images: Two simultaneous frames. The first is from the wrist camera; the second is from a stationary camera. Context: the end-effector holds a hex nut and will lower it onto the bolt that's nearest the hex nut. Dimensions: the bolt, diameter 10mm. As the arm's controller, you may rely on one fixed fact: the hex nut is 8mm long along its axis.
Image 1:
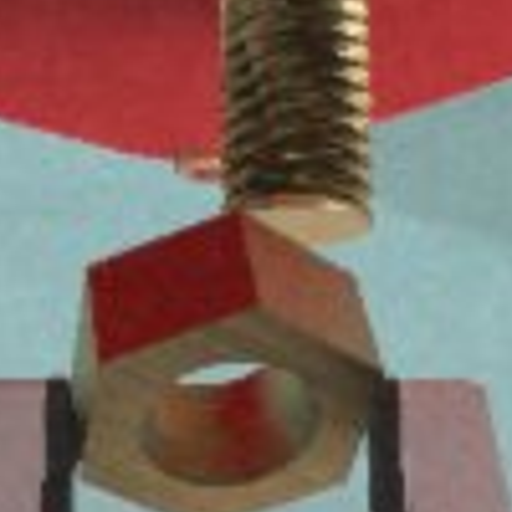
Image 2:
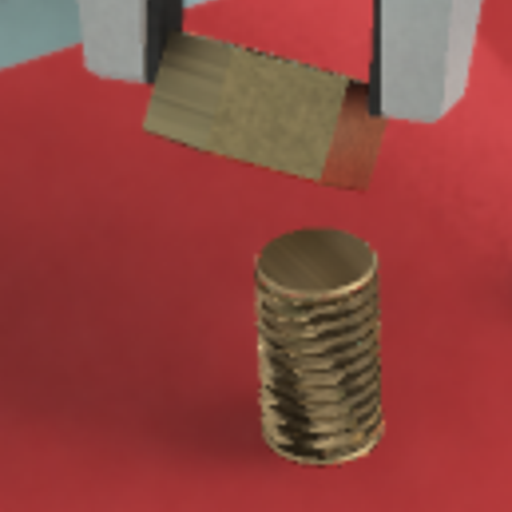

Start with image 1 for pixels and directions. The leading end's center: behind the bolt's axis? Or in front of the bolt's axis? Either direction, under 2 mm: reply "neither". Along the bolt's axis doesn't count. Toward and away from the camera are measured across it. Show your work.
Image 1: leading end at (209, 325), bolt at (298, 228)
Image 2: leading end at (254, 162), bolt at (316, 259)
Let g be the gap along the axis, d the offset away from image 1's camera, and s the offset to the right in image 1
s ≈ -5.5 mm
In image 1 it looks 5.7 mm out along the axis: 0.96 g + 0.29 d + 0.01 s = 5.7
In image 2 it looks 7.9 mm out along the axis: 0.83 g - 0.54 d - 0.16 s = 7.9
Solving: g = 6.8 mm, d = -2.6 mm
Final answer: In front

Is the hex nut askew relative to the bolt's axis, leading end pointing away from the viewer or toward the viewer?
Away

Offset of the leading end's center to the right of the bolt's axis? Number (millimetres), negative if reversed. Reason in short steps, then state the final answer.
Leading end at (209, 325), bolt at (298, 228)
Gap along the axis ≈ 6.8 mm
Pushed straight on, it lands at (209, 217)
Its miss has a component of 88.9 px to the left
Scale that way ≈ 16.11 px/mm
Offset = 88.9 / 16.11 = 5.5 mm
Final answer: -5.5

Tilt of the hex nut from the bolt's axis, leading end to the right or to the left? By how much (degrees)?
Left, 9°
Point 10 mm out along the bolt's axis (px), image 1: (300, 384)
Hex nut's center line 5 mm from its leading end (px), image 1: (221, 383)
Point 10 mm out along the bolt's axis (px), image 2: (312, 153)
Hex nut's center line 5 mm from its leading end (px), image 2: (271, 101)
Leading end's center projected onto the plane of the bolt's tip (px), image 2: (257, 233)

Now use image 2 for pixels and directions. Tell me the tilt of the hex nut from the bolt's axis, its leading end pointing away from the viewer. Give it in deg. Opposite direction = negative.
-30

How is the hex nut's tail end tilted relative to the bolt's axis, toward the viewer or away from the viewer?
Away
